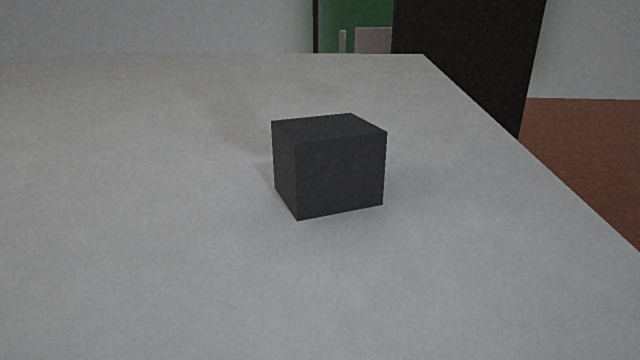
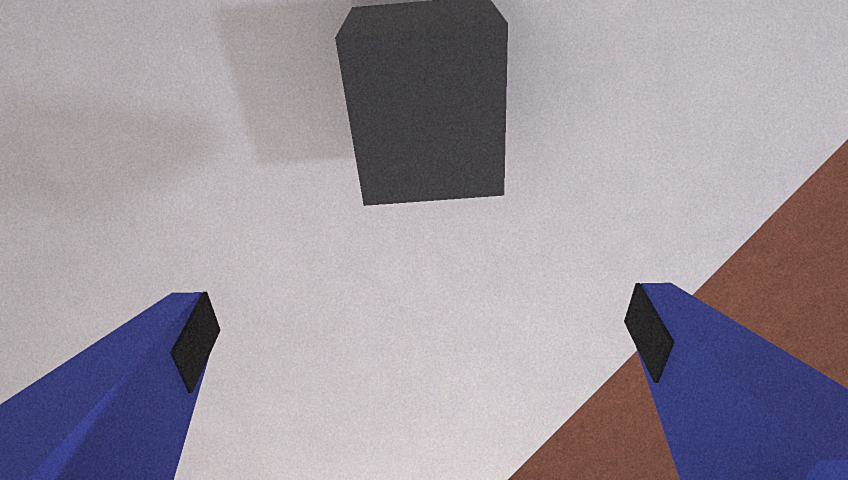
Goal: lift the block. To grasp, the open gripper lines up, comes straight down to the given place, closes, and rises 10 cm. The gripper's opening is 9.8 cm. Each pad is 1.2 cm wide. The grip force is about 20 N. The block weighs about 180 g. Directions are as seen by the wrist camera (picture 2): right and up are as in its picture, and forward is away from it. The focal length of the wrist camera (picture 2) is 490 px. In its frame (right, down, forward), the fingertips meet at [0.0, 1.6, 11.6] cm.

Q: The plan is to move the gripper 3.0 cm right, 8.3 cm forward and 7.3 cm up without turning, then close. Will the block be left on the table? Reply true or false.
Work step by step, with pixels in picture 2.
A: Open fingertips: [376, 101] and [618, 97]
Their height above the table: 3.0 cm
Way in: a finger hits the block at [371, 108].
Answer: true

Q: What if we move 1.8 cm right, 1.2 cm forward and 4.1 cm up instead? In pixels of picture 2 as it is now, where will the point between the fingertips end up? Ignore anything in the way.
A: [491, 141]

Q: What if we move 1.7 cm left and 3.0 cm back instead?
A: [327, 329]

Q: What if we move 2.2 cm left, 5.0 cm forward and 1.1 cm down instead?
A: [357, 319]
